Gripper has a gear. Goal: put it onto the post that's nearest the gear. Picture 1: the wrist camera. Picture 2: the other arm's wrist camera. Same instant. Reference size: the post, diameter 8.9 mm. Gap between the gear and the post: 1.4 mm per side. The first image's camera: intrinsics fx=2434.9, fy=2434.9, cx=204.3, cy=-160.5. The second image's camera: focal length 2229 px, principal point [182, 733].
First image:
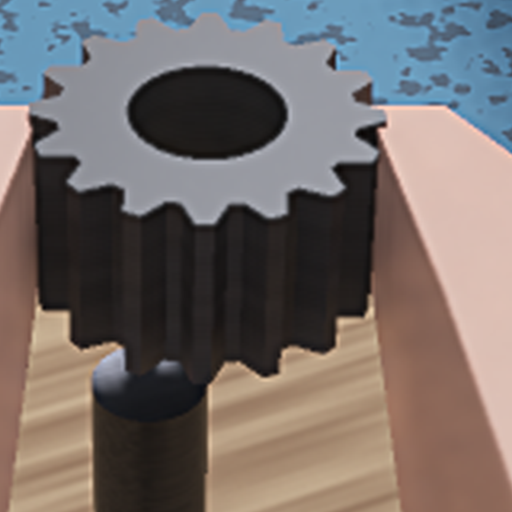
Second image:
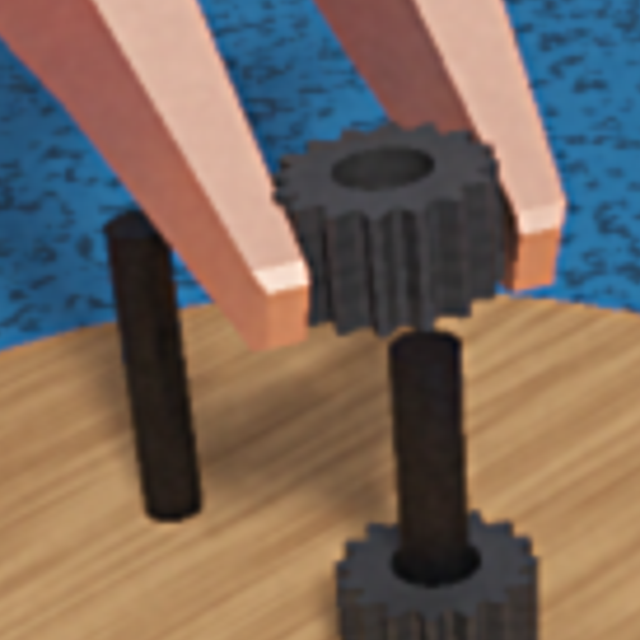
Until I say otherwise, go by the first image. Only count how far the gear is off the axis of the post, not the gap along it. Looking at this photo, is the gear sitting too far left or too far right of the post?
It's sitting too far right.

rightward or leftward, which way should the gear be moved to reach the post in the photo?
leftward

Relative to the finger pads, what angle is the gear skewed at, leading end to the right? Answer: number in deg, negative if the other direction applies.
-1

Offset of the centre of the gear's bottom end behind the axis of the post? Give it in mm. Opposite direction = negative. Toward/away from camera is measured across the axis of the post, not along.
+1.6

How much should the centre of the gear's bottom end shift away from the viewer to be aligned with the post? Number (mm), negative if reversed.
-1.6
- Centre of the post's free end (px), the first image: [149, 382]
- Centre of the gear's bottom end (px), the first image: [204, 266]
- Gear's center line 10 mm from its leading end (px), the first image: [206, 158]
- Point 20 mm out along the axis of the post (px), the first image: [147, 166]
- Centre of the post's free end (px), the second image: [424, 345]
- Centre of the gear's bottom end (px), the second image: [391, 284]
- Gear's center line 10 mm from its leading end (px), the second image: [385, 203]
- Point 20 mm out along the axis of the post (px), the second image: [416, 187]
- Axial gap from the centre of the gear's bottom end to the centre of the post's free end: 9.7 mm
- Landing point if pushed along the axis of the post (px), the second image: [396, 359]
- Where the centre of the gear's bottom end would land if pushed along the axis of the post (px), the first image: [204, 368]
